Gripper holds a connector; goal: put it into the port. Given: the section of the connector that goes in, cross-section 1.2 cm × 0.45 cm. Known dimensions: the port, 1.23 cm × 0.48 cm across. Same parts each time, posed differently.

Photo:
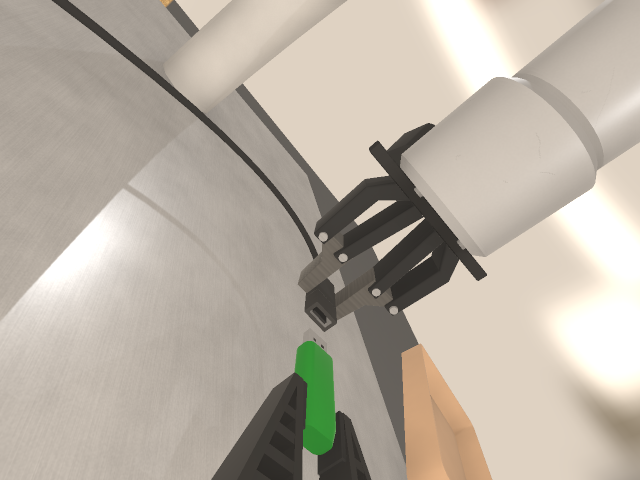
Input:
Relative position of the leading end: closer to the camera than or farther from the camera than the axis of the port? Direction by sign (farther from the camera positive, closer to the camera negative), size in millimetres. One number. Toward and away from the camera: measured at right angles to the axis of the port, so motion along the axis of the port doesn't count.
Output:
3.8

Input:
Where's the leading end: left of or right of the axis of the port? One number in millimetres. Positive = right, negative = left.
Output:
-2.6
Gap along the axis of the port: 11.9 mm

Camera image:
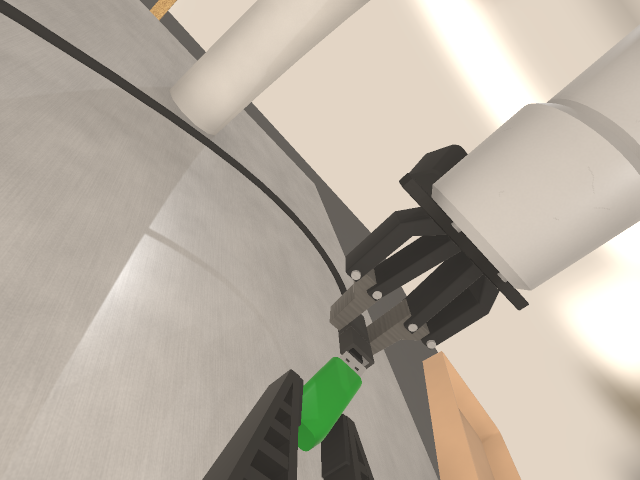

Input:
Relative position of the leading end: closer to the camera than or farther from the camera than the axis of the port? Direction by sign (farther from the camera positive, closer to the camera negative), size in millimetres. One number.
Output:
-1.7

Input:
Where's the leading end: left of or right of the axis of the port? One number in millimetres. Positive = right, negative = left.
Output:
-2.0
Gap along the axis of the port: 4.8 mm

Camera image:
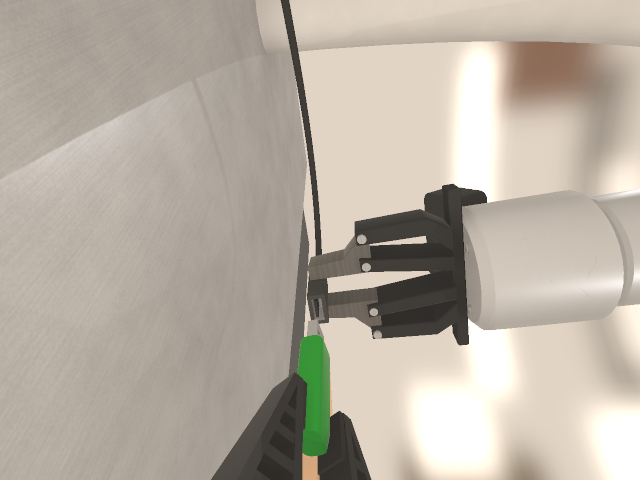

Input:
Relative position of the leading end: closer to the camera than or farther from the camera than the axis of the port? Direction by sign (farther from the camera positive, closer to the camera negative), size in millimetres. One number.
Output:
4.1

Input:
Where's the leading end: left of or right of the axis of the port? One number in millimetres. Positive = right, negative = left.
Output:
-0.6
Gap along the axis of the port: 10.1 mm

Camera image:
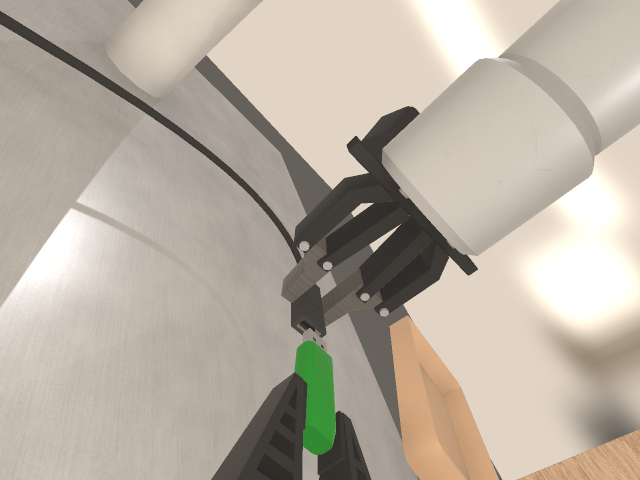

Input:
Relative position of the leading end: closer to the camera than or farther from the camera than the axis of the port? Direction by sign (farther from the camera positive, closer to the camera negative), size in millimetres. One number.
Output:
3.2

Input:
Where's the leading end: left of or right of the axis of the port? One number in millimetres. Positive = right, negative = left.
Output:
2.5
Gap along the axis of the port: 2.3 mm

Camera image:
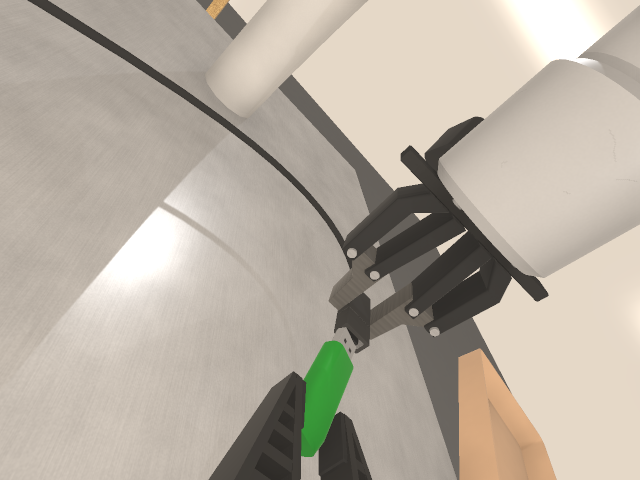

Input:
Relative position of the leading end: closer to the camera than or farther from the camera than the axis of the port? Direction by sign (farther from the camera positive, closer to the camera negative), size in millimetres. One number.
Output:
-2.0

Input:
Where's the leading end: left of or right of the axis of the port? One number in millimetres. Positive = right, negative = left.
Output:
-2.1
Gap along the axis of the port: 2.6 mm
